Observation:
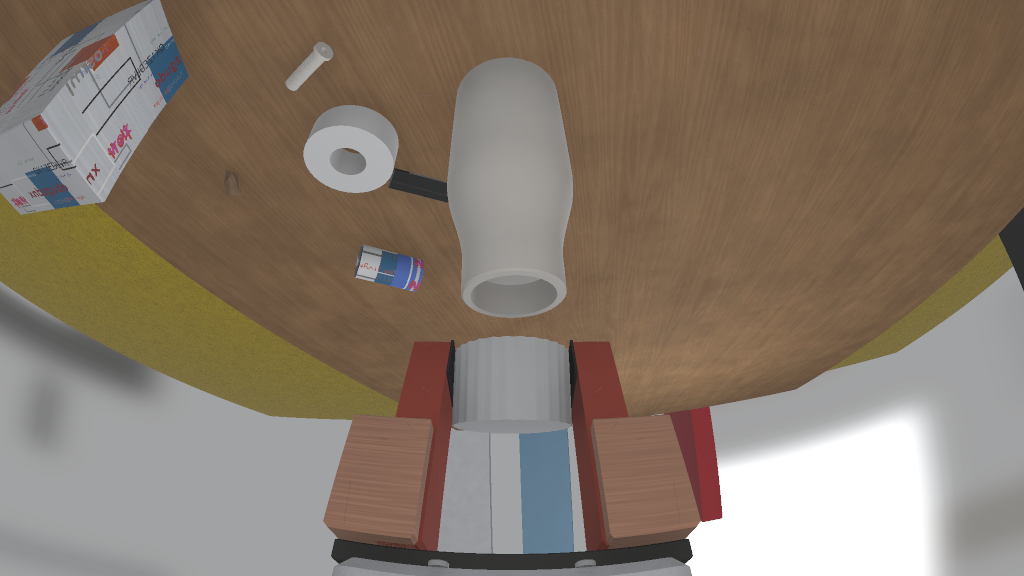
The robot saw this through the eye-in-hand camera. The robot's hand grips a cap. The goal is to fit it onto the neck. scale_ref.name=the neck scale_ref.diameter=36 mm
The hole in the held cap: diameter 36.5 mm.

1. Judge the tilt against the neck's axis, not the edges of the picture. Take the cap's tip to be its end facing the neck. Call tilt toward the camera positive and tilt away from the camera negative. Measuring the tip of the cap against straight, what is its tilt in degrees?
+2°

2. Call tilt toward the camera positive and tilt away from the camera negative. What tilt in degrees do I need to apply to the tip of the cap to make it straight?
-2°

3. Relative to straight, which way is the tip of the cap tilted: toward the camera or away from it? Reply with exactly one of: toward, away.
toward

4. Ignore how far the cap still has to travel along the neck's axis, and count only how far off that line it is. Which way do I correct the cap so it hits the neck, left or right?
right

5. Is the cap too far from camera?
Yes

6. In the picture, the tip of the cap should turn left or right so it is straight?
left
